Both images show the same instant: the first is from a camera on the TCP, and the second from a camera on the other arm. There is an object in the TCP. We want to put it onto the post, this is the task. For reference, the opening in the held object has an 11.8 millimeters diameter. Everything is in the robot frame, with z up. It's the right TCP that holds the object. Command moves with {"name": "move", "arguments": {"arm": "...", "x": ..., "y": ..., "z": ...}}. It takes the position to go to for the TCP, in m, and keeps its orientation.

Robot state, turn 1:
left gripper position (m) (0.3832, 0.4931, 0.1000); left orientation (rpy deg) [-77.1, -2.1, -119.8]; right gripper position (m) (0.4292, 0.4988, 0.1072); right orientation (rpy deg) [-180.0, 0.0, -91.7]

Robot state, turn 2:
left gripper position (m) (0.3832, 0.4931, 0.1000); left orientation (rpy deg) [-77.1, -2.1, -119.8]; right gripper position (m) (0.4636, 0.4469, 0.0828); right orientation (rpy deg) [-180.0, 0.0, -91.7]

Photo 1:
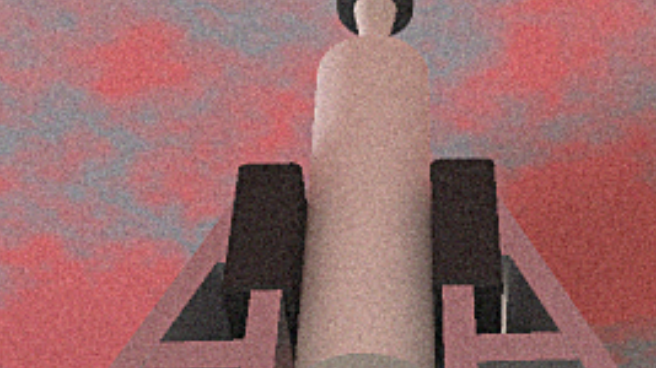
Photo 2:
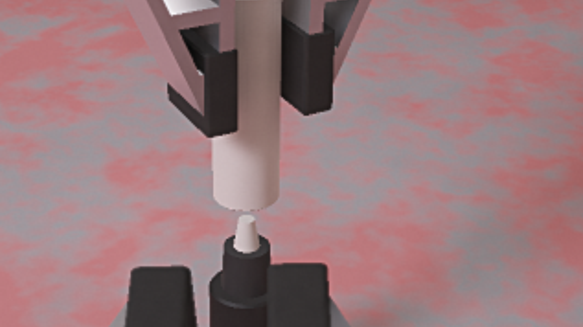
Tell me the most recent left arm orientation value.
[-77.1, -2.1, -119.8]

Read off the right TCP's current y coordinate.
0.4469

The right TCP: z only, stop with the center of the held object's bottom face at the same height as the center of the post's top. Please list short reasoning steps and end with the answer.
Now at (0.4636, 0.4469, 0.0828)
Move by (0.0000, 0.0000, -0.0059)
x: 0.4636 + 0.0000 = 0.4636
y: 0.4469 + 0.0000 = 0.4469
z: 0.0828 - 0.0059 = 0.0769
Final answer: {"name": "move", "arguments": {"arm": "right", "x": 0.4636, "y": 0.4469, "z": 0.0769}}

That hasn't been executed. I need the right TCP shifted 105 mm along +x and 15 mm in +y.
{"name": "move", "arguments": {"arm": "right", "x": 0.5686, "y": 0.4619, "z": 0.0828}}
